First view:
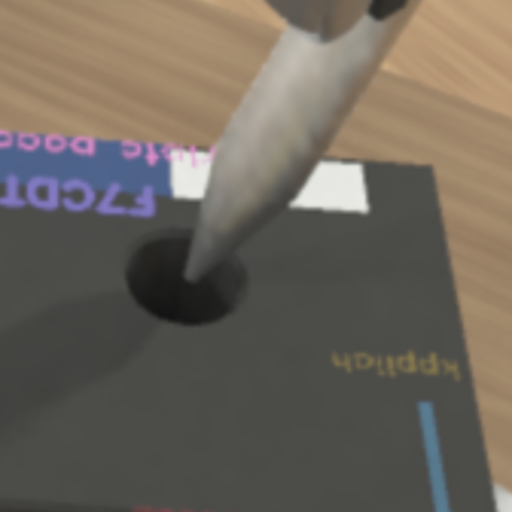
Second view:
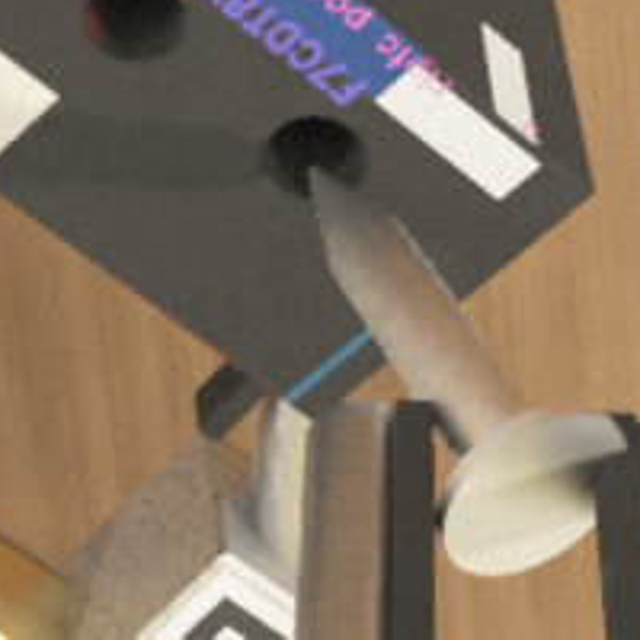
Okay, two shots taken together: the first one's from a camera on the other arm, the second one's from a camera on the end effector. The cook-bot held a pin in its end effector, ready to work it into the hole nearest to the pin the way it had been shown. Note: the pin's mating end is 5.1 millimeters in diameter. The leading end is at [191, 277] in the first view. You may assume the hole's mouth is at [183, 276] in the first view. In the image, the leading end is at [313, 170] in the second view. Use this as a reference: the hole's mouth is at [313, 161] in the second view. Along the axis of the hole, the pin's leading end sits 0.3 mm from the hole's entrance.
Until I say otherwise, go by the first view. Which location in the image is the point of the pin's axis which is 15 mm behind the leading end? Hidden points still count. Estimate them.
[324, 61]

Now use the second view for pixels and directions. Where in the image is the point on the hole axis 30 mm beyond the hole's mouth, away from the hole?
[322, 509]

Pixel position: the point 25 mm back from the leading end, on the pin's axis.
[505, 449]

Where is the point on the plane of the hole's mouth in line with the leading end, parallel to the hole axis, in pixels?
[313, 167]

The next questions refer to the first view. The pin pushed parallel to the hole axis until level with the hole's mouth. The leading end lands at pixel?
[190, 281]

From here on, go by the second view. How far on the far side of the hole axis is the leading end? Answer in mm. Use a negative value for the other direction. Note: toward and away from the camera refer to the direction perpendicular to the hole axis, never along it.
0.5

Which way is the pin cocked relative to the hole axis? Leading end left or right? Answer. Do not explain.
Left

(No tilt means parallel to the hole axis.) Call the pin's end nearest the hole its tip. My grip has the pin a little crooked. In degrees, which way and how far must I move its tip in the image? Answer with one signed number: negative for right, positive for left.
-24°

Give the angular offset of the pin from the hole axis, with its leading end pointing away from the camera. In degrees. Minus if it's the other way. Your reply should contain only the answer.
-6

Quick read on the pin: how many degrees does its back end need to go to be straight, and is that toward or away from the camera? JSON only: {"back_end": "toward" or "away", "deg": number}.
{"back_end": "toward", "deg": 6}

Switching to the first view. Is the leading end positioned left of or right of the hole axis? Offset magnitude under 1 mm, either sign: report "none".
none

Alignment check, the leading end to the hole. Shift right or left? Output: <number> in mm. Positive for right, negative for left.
-0.4
